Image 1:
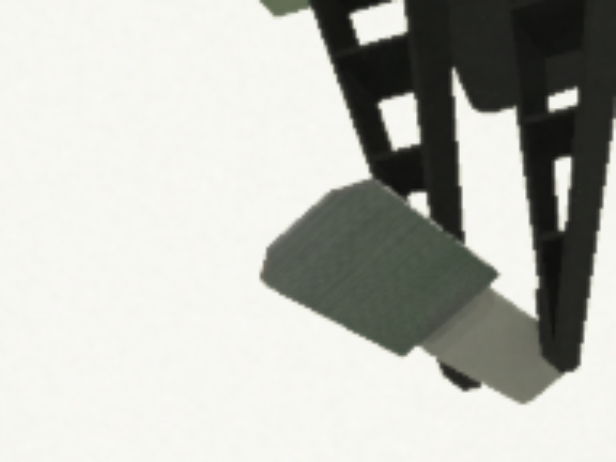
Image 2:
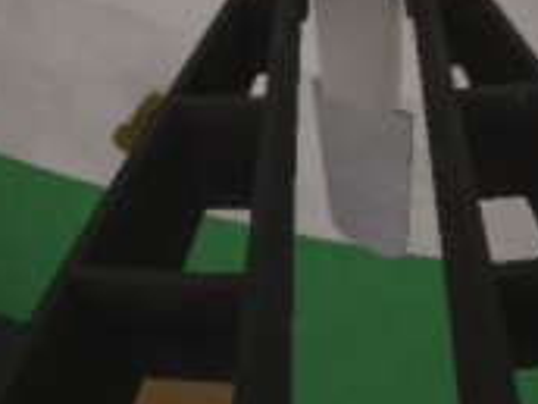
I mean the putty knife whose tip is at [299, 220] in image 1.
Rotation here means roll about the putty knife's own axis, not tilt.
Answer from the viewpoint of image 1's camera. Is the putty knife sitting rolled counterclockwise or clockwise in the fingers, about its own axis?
counterclockwise
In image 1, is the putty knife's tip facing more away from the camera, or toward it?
toward
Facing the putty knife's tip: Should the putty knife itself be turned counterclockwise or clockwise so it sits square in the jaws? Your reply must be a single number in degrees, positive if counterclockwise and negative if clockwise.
-30.2
